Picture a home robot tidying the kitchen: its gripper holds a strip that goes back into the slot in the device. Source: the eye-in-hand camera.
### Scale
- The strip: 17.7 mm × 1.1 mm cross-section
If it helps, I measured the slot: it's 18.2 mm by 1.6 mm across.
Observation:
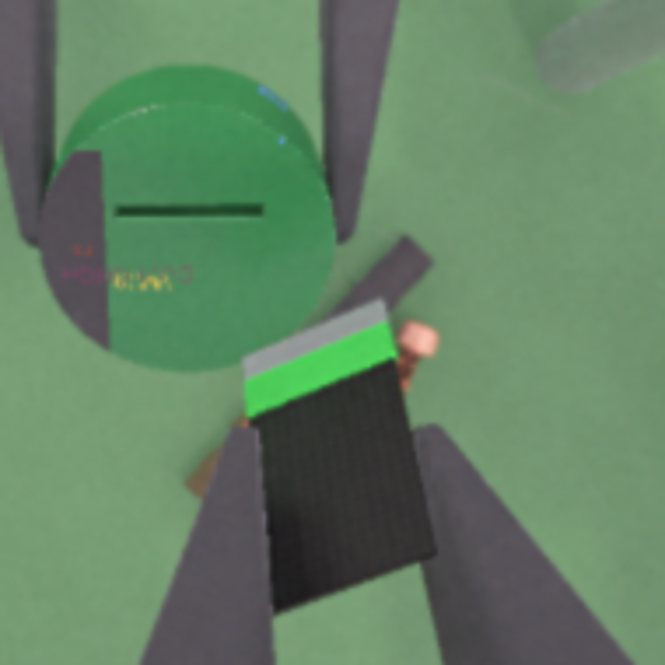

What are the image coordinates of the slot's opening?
[189, 212]
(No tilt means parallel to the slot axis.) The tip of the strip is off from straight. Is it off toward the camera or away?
toward
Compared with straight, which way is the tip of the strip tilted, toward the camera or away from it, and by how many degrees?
Toward the camera, 8°
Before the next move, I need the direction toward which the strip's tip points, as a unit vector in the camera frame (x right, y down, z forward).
[-0.02, -0.48, 0.88]
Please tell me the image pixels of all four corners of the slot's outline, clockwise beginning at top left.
[114, 207], [263, 205], [262, 217], [115, 218]
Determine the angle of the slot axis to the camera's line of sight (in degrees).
24
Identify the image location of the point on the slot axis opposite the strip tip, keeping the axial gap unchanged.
[187, 257]
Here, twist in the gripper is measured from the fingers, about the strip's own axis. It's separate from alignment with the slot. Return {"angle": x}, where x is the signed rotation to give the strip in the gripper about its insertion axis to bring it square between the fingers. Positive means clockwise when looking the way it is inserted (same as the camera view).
{"angle": 28}
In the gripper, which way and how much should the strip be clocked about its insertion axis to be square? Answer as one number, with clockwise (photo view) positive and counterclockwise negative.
28°
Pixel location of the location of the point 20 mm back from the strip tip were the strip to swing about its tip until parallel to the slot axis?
[329, 433]
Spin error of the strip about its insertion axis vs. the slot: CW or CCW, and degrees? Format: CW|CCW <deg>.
CCW 28
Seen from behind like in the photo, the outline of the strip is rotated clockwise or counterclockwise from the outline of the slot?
counterclockwise
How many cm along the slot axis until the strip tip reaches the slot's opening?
1.2 cm
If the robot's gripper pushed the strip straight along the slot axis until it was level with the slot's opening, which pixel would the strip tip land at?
[305, 282]
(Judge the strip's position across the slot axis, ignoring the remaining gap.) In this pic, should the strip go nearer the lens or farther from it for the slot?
Nearer
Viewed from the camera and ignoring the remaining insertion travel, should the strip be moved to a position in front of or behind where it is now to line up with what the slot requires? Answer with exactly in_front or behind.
in_front
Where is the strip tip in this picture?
[313, 331]
